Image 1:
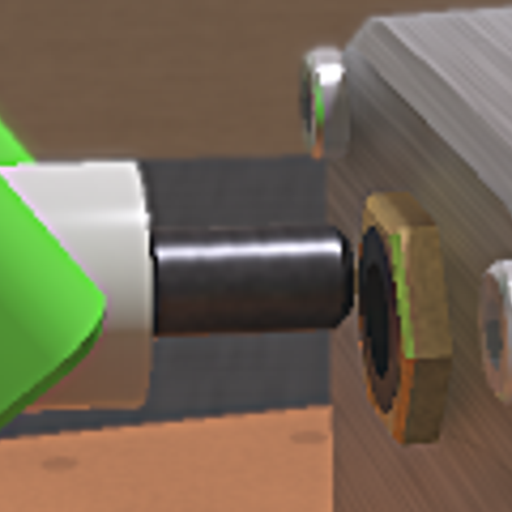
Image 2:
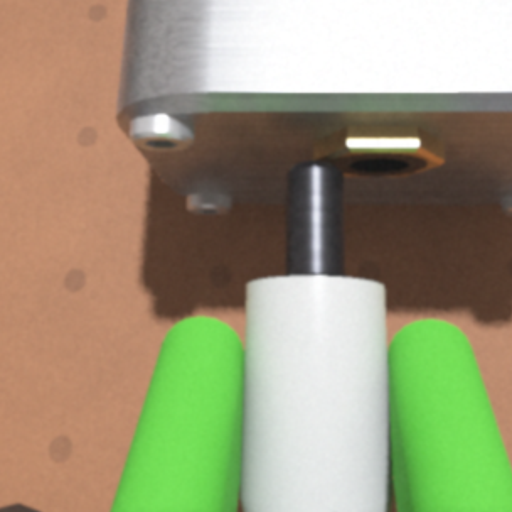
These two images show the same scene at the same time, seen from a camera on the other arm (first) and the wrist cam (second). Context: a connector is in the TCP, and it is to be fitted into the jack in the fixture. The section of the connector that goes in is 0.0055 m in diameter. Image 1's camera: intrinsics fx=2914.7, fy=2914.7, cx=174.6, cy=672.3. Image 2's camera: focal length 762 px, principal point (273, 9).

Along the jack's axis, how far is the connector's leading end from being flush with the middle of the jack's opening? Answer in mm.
0.2 mm

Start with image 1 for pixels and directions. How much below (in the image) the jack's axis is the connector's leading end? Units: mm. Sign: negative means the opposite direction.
-2.3

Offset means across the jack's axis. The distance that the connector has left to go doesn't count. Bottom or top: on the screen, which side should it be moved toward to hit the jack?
bottom

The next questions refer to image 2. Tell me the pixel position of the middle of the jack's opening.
(379, 165)

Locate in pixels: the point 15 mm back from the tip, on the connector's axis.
(315, 335)

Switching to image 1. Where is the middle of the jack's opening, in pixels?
(378, 320)

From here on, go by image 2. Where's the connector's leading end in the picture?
(314, 166)

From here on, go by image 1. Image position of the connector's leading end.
(348, 276)

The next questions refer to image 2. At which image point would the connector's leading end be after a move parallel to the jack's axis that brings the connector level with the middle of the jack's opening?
(314, 163)

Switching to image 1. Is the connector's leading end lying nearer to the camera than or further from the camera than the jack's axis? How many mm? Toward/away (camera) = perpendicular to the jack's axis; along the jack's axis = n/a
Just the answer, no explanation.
5.8 mm further

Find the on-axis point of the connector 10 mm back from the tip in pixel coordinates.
(155, 283)

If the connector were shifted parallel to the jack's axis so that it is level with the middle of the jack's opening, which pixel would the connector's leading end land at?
(352, 276)

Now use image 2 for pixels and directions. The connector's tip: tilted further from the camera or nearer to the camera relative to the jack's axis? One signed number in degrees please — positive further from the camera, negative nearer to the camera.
3
